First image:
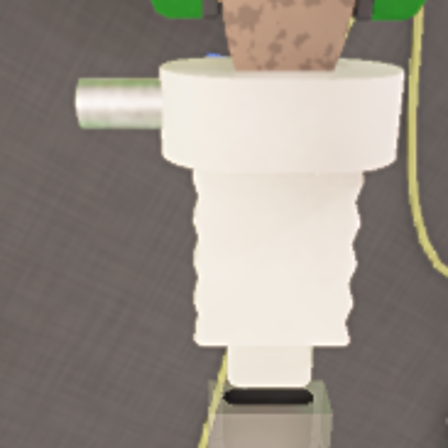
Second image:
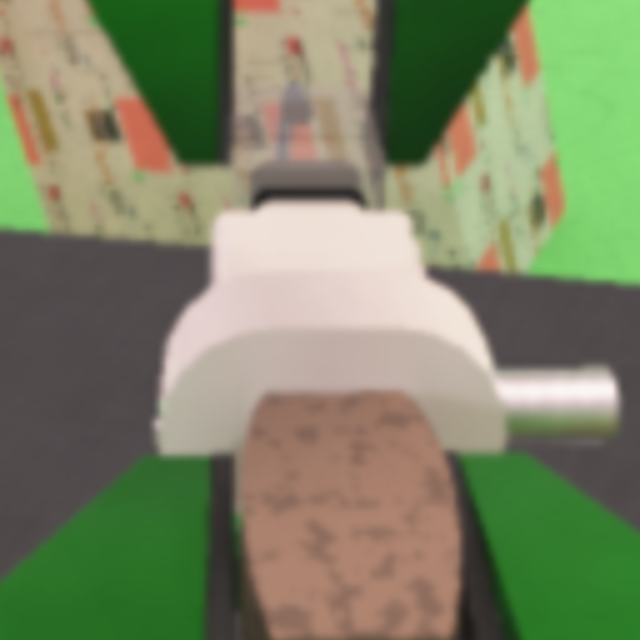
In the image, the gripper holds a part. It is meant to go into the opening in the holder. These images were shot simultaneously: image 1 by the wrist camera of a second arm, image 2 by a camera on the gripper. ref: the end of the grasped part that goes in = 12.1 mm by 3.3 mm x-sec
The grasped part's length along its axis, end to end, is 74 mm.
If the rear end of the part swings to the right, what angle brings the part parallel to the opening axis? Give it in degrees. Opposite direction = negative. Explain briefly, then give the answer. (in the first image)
Leading end at [269, 380]
30 mm back along its center line: [276, 183]
If it were straight, that would be at [276, 183]
The difference has a component of 0.0 px to the left
At about 7.76 px/mm, that's 0.0 / 7.76 = 0.0 mm
Its rear end leans asin(0.0 / 30) = 0° that way
Final answer: 0
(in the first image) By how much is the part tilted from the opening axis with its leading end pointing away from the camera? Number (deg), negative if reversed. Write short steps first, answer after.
If it were straight, the part would be seen about 58° from end-on
It's seen about 58° from end-on
Its rear end leans 58 - 58 = 0°
Final answer: 0
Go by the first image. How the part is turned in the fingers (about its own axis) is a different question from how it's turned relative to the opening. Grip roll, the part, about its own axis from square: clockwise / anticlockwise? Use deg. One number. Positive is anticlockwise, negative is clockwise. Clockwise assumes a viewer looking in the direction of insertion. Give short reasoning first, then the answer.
Across its leading end, its midline runs from [230, 380] to [307, 380]
Square in the fingers, that would run from [230, 380] to [307, 380]
So it's rolled about 0°
Final answer: 0
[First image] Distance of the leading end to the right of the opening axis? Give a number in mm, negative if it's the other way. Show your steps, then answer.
Leading end at [269, 380], opening at [268, 396]
Gap along the axis ≈ 2.8 mm
Pushed straight in, it lands at [268, 396]
Its miss has a component of 0.0 px to the left
Scale that way ≈ 6.78 px/mm
Offset = 0.0 / 6.78 = 0.0 mm
Final answer: 0.0
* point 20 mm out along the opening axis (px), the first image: [273, 273]
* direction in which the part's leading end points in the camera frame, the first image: [-0.01, 0.91, 0.40]
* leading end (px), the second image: [309, 216]
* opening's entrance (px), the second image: [308, 206]
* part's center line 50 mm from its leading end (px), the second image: [337, 472]
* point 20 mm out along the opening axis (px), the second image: [317, 285]
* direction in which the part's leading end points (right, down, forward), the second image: [-0.05, -0.26, 0.97]
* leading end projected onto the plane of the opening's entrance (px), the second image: [308, 206]
